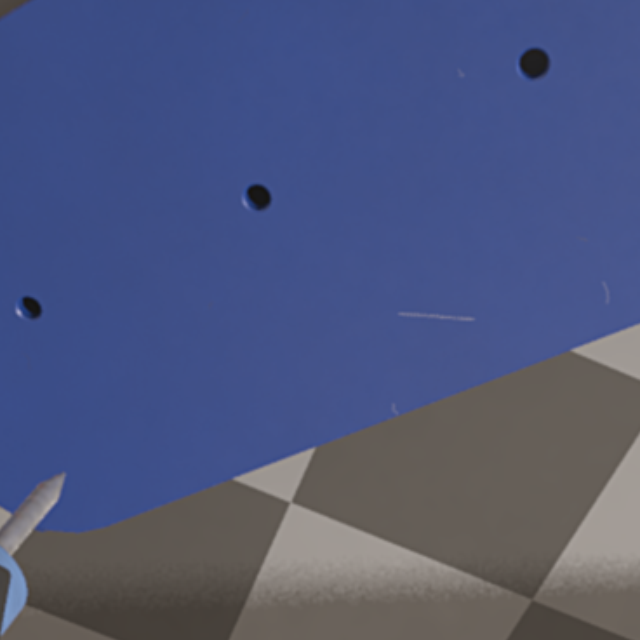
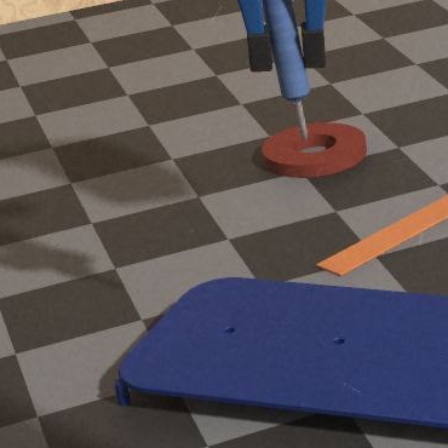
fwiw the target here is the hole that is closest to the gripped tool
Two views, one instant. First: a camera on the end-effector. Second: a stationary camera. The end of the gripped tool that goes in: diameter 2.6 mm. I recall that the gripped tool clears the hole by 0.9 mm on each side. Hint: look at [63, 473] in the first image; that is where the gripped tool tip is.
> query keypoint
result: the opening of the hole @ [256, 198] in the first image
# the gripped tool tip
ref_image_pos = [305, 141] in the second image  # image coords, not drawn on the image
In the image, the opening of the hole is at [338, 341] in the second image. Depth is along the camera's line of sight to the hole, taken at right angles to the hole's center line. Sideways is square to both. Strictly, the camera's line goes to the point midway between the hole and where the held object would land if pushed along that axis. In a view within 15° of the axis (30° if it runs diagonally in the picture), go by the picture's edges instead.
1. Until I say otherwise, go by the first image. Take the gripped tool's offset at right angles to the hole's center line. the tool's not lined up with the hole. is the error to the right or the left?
to the left

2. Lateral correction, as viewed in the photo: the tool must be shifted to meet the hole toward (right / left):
Right

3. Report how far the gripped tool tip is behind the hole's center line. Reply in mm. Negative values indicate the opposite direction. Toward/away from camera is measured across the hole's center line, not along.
2.4

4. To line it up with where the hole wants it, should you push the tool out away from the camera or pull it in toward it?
Pull in

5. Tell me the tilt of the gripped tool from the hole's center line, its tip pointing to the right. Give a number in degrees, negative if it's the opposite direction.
6.2

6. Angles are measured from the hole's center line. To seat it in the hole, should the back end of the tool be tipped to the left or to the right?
right

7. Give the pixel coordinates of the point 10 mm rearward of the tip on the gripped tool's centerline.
[21, 522]

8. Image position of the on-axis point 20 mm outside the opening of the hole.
[231, 243]

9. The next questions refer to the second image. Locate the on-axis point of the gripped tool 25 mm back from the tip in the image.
[293, 80]

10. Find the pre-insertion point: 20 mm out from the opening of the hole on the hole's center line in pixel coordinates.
[333, 298]

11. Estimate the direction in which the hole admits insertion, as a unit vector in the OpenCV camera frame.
[0.08, 0.91, 0.41]

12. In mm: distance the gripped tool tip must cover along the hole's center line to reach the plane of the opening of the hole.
87.4 mm

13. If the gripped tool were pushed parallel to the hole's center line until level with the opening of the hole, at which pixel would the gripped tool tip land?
[331, 337]

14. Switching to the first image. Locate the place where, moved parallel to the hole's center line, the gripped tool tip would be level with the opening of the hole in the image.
[230, 197]

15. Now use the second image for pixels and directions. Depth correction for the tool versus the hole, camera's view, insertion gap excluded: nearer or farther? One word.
nearer

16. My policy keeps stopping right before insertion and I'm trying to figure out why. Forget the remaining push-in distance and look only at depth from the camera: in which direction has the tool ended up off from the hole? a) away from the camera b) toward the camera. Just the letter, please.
a

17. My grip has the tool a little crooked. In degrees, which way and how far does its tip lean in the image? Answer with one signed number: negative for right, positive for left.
-4.0°

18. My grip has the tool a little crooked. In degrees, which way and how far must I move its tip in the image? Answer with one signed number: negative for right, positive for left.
4.0°
